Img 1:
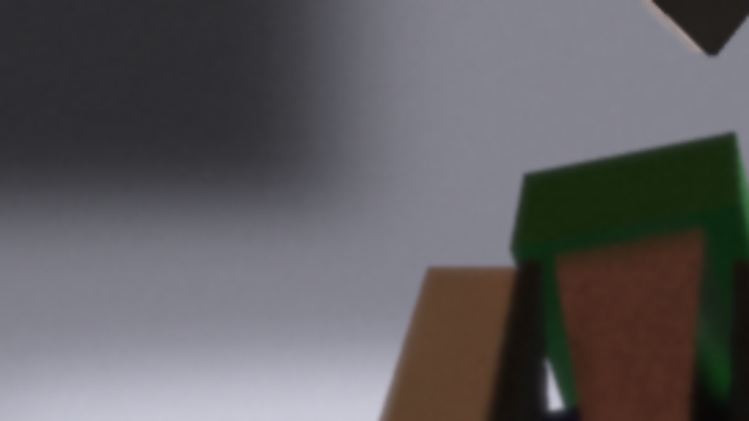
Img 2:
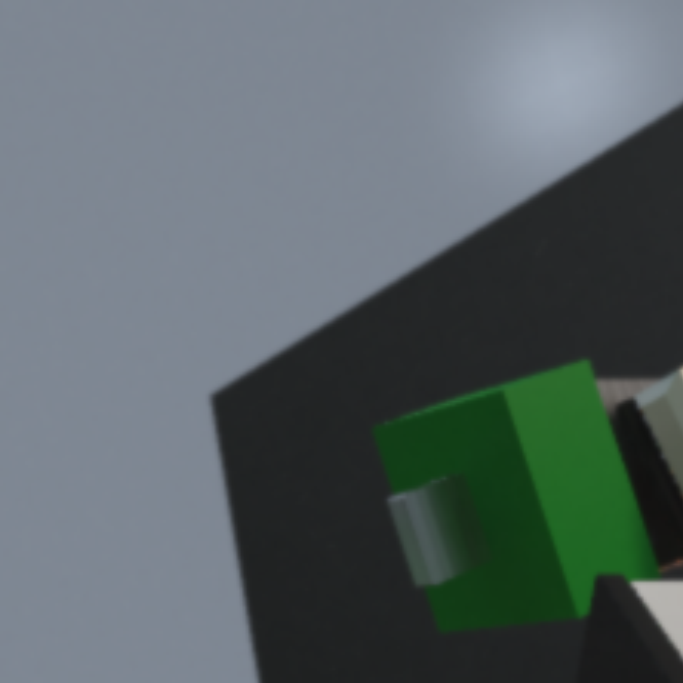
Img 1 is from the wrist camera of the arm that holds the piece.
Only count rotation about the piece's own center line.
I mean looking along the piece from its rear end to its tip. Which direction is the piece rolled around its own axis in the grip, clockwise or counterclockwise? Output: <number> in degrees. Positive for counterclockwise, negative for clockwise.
13

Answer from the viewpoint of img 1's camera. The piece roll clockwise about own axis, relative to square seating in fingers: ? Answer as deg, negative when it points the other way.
-13

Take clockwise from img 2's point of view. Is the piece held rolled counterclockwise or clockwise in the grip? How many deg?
13 deg clockwise
